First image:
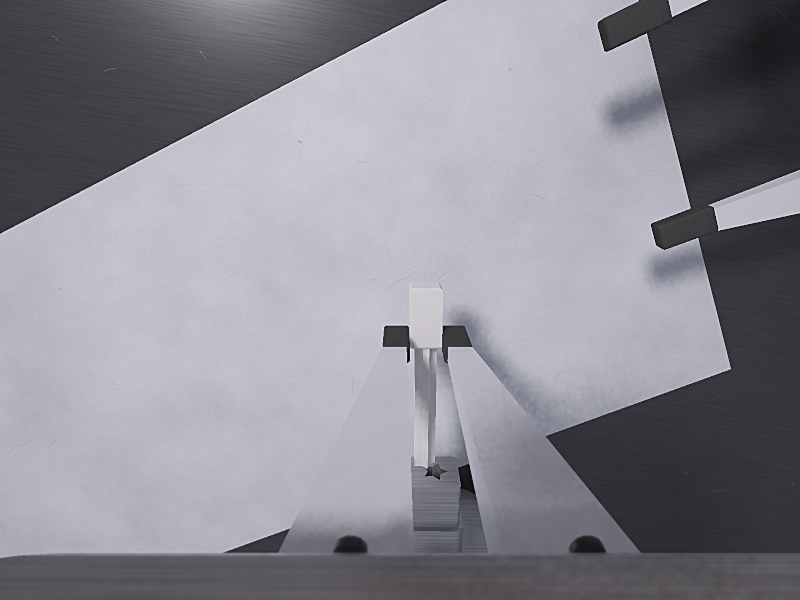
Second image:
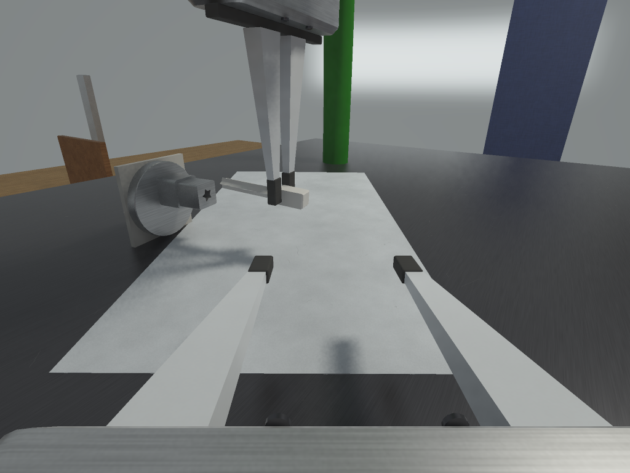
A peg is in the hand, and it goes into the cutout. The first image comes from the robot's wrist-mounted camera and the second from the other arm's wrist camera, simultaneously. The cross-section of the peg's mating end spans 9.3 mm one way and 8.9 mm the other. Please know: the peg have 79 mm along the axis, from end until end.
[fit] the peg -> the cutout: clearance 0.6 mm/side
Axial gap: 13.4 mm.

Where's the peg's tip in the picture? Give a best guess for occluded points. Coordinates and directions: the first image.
(423, 463)
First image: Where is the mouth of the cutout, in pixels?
(434, 471)
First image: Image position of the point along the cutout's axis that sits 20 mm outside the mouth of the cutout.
(435, 434)
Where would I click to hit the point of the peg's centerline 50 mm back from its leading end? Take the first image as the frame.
(424, 354)
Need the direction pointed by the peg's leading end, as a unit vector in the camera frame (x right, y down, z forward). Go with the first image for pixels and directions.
[0.00, 0.97, 0.25]
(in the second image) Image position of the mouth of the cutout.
(207, 194)
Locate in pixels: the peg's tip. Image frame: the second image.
(222, 182)
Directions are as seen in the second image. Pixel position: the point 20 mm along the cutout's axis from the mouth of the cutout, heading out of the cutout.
(226, 197)
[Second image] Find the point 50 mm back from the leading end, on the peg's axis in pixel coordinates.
(273, 193)
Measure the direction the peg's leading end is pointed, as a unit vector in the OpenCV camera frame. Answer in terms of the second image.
[-0.91, -0.23, 0.34]
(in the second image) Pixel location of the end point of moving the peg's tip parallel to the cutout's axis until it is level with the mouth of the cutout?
(210, 180)
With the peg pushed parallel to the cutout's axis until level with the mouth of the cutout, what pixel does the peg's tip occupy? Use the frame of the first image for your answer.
(422, 488)
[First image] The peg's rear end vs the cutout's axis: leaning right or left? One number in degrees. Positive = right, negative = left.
0
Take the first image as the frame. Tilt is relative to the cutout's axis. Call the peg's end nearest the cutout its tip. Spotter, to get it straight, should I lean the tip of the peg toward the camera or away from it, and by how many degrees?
Away from the camera, 4°
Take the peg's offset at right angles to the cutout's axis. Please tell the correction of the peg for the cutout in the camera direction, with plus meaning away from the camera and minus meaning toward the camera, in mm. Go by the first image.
+11.8 mm
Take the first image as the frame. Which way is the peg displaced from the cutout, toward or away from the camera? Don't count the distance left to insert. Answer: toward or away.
toward
